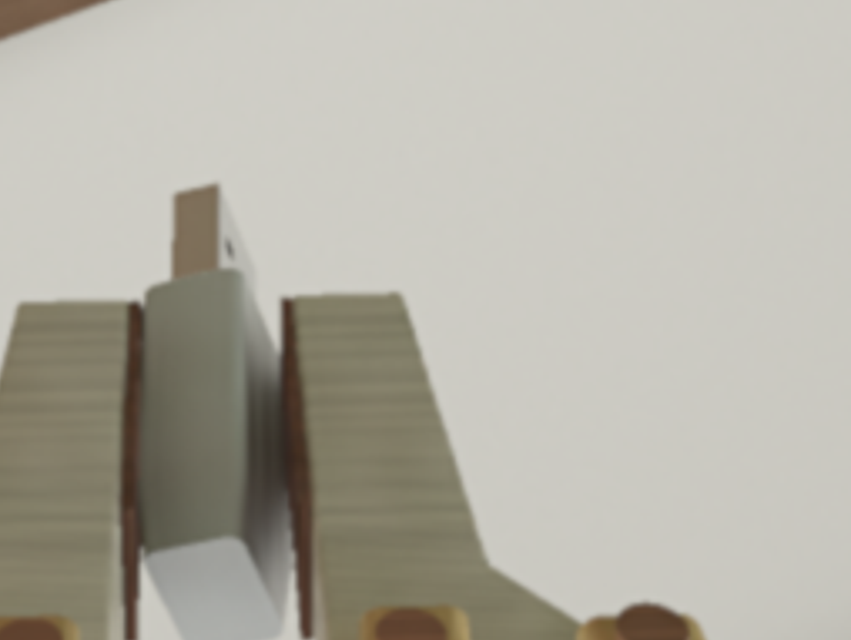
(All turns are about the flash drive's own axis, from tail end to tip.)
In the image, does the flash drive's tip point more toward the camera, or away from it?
Away
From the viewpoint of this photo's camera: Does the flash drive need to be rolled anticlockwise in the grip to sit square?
No
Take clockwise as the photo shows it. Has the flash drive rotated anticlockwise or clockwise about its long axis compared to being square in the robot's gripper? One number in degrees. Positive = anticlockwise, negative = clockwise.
+17
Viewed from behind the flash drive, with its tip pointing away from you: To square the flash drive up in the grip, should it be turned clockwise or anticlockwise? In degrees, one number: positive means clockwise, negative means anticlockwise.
+17
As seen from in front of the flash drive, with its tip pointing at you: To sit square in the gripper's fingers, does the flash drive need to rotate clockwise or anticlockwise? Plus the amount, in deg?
Anticlockwise, 17°
